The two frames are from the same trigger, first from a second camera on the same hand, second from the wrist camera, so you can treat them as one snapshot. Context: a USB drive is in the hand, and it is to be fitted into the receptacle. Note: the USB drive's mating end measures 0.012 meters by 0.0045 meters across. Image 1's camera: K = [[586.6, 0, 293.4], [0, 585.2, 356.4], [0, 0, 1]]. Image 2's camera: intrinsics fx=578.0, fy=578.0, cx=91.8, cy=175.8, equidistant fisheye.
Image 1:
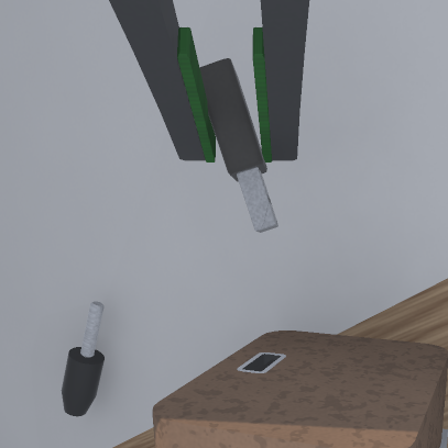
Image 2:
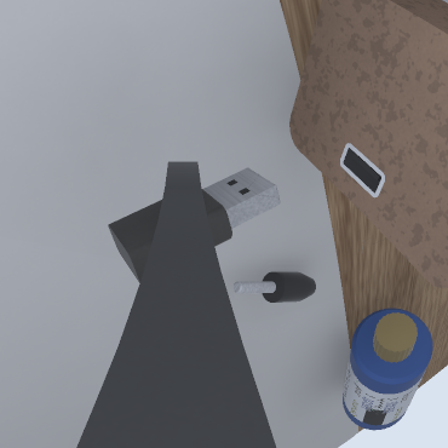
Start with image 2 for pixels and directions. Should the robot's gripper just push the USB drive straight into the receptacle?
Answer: Not yet. Swing the USB drive's tail end 13 degrees toward the top of the picture and 14 degrees nearer to the camera, pivoting on its tip. Twist it 20 degrees clockwise, as seen from its tail end. Shift the USB drive 1.4 mm toward the bottom of the picture and 0.8 mm further from the camera. Then guide it straight in.
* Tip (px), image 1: [267, 229]
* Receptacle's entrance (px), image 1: [262, 362]
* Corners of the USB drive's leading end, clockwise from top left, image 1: [255, 231], [276, 224], [279, 226], [259, 233]
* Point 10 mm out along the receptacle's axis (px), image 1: [261, 319]
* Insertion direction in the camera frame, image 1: [0.00, 0.95, 0.31]
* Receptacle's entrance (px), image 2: [361, 169]
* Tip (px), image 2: [264, 184]
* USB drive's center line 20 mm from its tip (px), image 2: [178, 226]
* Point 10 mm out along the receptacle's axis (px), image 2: [332, 176]
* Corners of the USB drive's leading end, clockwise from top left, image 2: [247, 166], [276, 184], [281, 204], [252, 184]
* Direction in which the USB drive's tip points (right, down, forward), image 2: [0.91, -0.41, 0.10]
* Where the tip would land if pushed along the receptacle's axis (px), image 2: [362, 163]
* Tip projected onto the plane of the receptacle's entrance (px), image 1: [269, 362]
